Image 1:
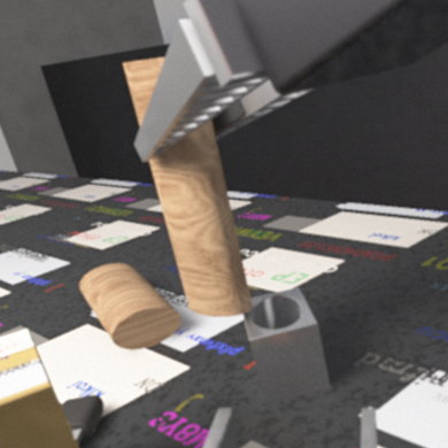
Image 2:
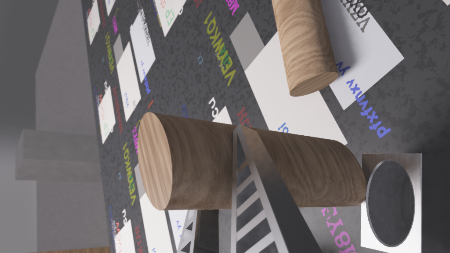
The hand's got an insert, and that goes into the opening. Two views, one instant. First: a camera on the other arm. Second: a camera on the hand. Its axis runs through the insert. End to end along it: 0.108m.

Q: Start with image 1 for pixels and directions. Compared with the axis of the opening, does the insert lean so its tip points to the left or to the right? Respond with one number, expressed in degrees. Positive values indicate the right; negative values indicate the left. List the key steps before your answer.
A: Tip at (220, 305)
50 mm back along its center line: (194, 201)
If it were straight, that would be at (192, 202)
The difference has a component of 2.1 px to the right
At about 2.34 px/mm, that's 2.1 / 2.34 = 0.9 mm
Its tail end leans asin(0.9 / 50) = 1° that way, so its tip points to the left
Answer: -1
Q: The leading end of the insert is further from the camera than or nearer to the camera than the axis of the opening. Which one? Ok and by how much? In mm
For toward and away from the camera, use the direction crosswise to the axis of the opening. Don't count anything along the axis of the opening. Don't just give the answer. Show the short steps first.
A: Image 1: tip at (220, 305), opening at (276, 310)
Image 2: tip at (341, 171), opening at (389, 202)
Let g be the gap along the axis, d the offset away from image 1's camera, and s the offset to the right in image 1
s ≈ -24.4 mm
In image 1 it looks 8.2 mm out along the axis: 0.92 g + 0.39 d + 0.02 s = 8.2
In image 2 it looks -16.1 mm across the axis (down is positive): -0.99 d + 0.13 s = -16.1
Solving: g = 3.9 mm, d = 13.1 mm
Answer: further, 13.1 mm
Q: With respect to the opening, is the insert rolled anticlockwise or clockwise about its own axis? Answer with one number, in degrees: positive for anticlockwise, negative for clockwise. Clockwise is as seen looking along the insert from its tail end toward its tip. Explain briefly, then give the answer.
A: Across its tip, its midline runs from (201, 314) to (237, 296)
Matched to the opening, that would run from (196, 310) to (243, 300)
So it's rolled about 36° anticlockwise
Answer: 36
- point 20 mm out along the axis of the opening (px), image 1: (267, 271)
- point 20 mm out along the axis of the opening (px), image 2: (364, 202)
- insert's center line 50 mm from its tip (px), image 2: (273, 166)
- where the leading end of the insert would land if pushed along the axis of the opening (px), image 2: (345, 172)
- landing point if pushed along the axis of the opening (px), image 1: (221, 312)
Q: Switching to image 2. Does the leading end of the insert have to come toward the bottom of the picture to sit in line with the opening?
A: yes
